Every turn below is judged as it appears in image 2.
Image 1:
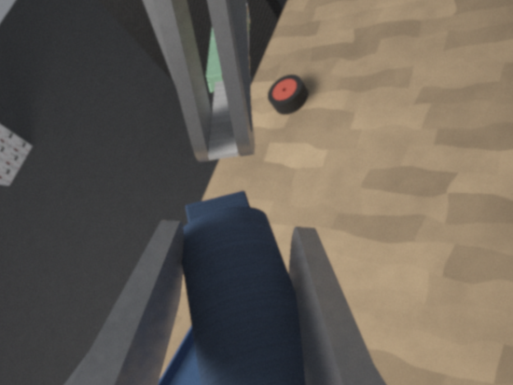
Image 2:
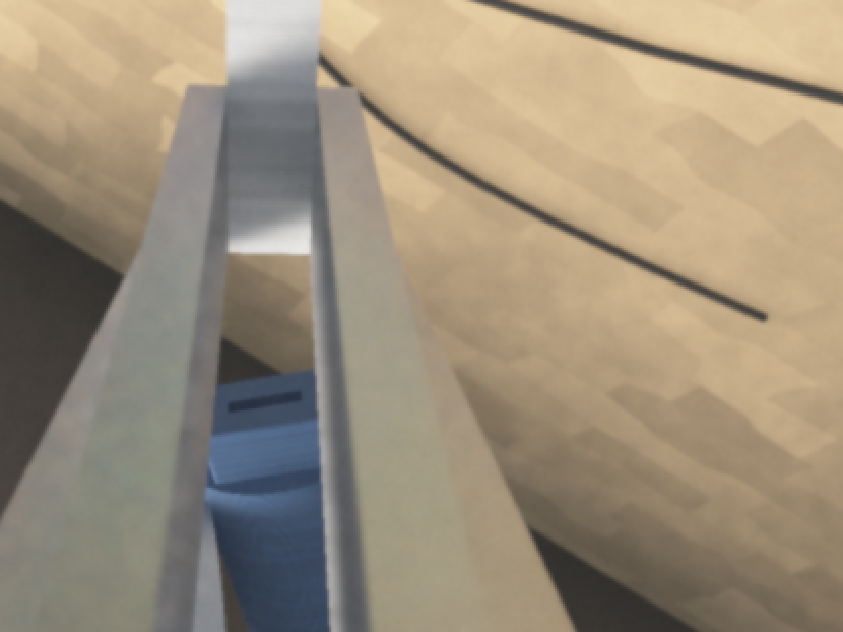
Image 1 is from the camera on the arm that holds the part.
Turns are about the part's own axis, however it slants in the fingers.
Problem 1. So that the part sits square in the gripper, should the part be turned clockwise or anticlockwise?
anticlockwise

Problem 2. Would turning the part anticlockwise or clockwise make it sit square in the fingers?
anticlockwise

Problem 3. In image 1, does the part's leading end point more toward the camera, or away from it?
away
